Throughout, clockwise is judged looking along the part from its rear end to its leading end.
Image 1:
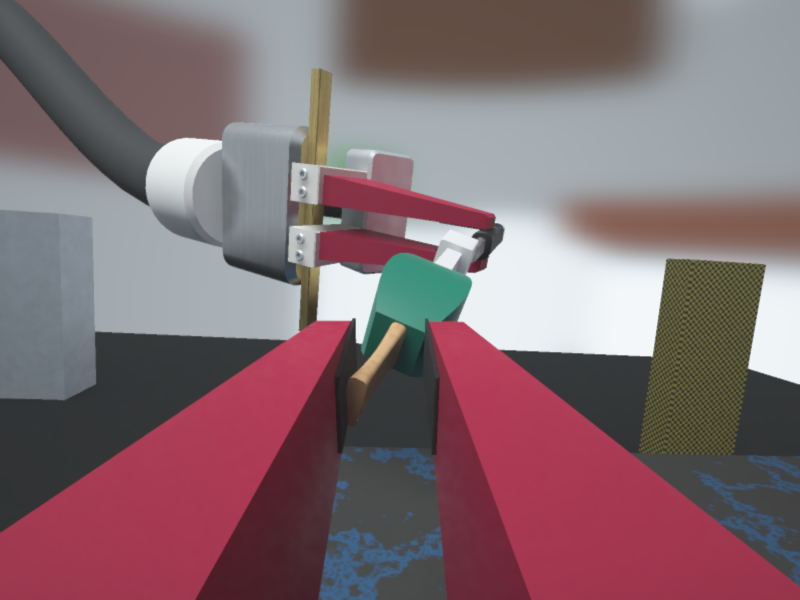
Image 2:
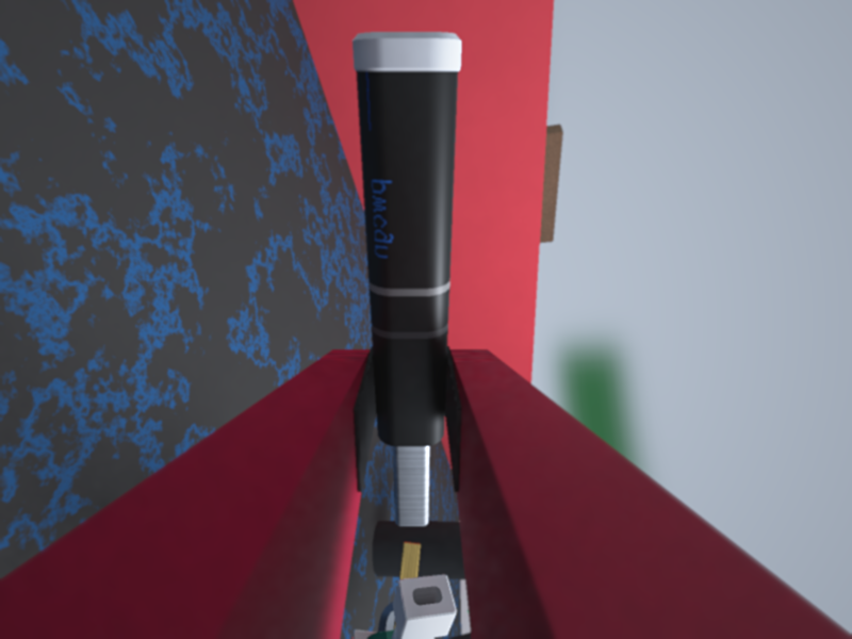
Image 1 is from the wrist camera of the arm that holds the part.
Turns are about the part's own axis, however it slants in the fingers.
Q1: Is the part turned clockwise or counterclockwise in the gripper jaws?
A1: clockwise

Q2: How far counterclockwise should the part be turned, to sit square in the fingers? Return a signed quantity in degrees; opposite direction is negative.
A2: 15
